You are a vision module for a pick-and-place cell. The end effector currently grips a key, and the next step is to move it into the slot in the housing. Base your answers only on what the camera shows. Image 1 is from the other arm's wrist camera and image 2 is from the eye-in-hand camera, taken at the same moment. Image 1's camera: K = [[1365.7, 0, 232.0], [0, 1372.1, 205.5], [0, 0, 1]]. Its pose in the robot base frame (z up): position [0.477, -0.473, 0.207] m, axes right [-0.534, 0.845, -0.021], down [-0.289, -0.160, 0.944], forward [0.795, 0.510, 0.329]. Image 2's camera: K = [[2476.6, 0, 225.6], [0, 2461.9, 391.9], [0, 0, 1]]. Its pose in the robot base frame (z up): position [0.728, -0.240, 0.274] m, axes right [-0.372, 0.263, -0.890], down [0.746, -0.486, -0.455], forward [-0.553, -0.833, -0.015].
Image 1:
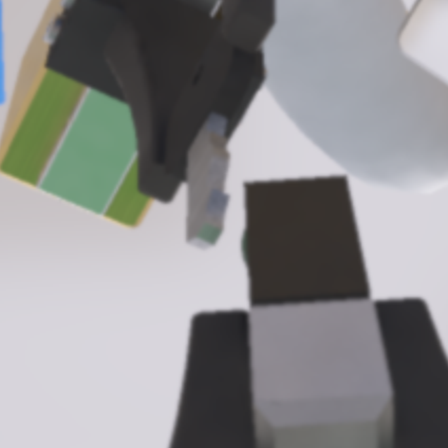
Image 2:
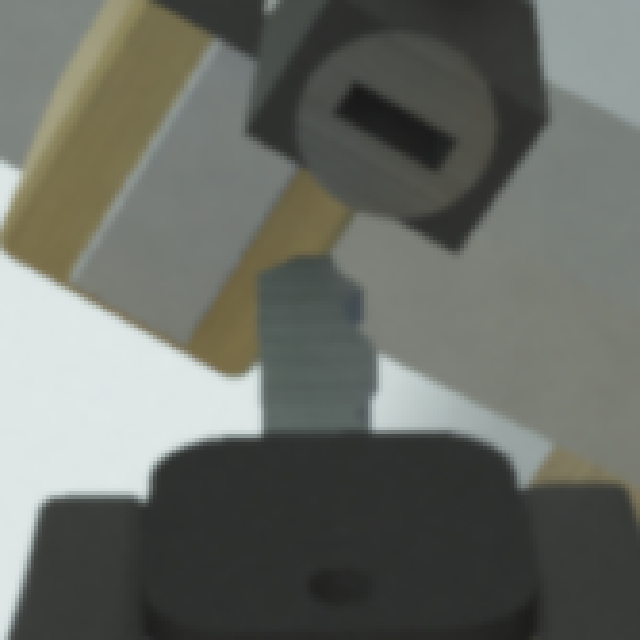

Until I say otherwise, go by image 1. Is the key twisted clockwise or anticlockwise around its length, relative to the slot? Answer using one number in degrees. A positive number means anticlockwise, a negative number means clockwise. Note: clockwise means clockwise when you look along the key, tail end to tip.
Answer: 31.6
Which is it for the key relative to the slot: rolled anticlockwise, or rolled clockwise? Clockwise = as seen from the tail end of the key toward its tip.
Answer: anticlockwise
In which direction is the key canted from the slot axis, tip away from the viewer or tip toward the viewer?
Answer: away
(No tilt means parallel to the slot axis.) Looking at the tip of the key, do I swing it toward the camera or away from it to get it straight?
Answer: Toward
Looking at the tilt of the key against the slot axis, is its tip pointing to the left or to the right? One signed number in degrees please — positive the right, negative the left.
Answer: 0.0
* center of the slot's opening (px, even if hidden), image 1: (298, 245)
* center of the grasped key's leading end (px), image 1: (209, 234)
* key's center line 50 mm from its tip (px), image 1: (208, 67)
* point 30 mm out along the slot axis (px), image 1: (287, 148)
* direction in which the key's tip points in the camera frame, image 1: [0.02, 0.51, -0.86]
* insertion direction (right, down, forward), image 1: [0.01, 0.44, -0.90]
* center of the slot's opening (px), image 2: (395, 127)
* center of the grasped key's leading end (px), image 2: (314, 271)
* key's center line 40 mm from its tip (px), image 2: (336, 559)
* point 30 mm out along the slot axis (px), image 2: (391, 288)
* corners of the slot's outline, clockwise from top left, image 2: (354, 79), (459, 140), (436, 174), (332, 113)
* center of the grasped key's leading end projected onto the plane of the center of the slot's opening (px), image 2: (316, 246)
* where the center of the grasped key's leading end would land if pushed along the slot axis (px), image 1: (209, 251)
